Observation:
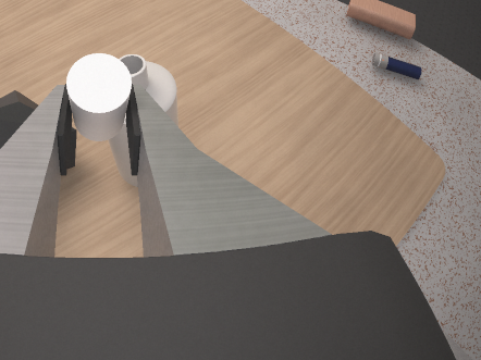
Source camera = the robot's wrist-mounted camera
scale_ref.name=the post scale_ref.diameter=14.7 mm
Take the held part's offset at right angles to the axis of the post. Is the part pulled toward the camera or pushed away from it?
pulled

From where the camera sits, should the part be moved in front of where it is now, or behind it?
behind

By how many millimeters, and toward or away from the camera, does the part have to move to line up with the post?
37.1 mm away from the camera.

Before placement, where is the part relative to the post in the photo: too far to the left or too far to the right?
It's too far to the left.

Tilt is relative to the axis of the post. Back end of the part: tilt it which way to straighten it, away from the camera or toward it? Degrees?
Away from the camera, 20°

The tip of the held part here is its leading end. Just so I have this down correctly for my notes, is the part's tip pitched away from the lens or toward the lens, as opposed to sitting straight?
Away

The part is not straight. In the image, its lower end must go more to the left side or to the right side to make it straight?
right

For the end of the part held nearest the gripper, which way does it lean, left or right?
right
